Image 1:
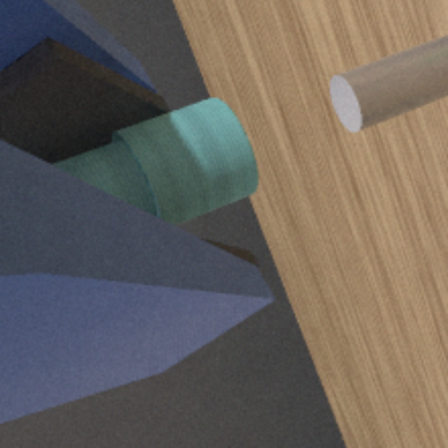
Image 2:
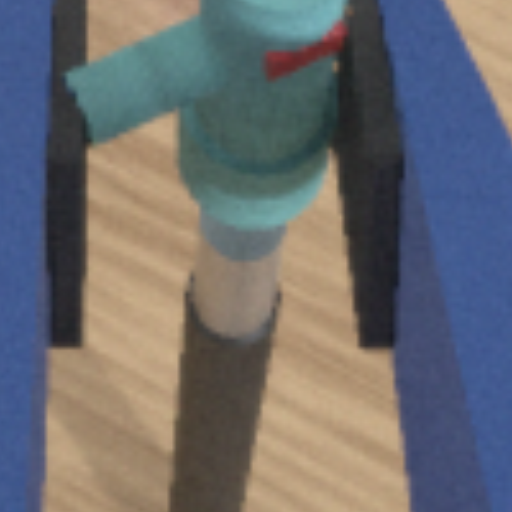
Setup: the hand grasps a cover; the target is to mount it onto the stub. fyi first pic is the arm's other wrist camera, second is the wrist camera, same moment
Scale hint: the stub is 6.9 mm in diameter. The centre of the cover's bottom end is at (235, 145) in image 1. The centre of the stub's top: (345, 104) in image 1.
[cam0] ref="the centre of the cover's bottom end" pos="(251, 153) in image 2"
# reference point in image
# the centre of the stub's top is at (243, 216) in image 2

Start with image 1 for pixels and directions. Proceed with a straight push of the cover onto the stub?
Yes. It's lined up and straight, so push it straight on.
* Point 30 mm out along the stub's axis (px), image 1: (99, 197)
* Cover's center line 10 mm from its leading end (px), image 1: (150, 177)
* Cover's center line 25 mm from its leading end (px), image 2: (269, 19)
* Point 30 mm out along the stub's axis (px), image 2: (262, 72)
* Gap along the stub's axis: 14.3 mm
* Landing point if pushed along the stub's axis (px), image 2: (243, 217)
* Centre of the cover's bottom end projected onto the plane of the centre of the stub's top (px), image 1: (345, 104)
